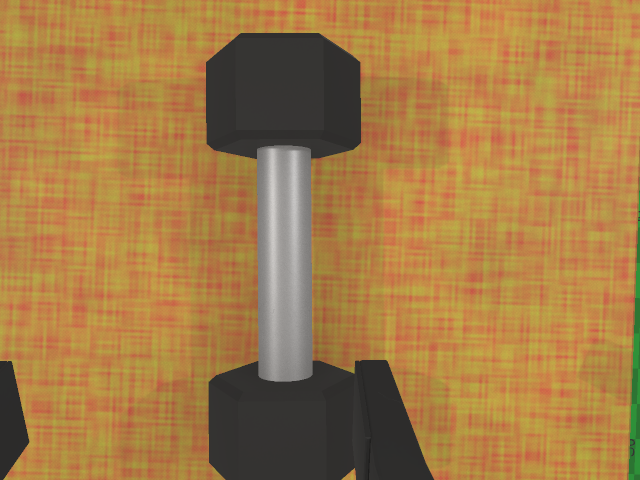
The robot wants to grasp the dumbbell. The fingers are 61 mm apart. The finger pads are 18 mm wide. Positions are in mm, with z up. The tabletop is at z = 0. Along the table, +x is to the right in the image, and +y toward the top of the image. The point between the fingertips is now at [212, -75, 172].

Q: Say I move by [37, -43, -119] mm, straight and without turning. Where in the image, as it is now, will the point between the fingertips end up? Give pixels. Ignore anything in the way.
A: [347, 418]

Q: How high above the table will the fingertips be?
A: 53 mm

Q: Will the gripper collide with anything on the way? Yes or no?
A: Yes

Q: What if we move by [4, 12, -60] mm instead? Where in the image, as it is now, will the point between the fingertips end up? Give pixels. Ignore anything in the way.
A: [248, 301]

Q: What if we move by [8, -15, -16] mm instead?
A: [243, 446]

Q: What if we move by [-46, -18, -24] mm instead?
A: [8, 448]

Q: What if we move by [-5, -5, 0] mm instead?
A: [161, 426]
